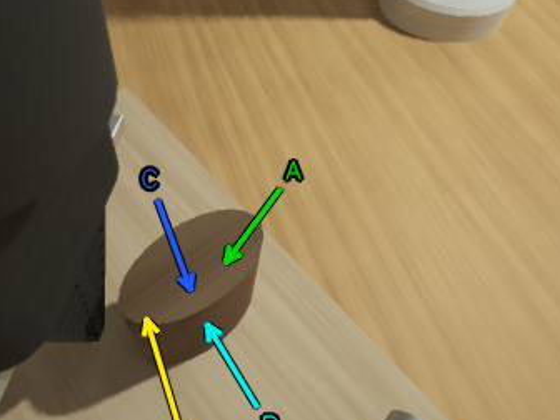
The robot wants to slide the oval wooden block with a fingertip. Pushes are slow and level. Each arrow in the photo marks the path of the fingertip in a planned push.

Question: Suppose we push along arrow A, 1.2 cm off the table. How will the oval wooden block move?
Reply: It slides along with almost no turn.
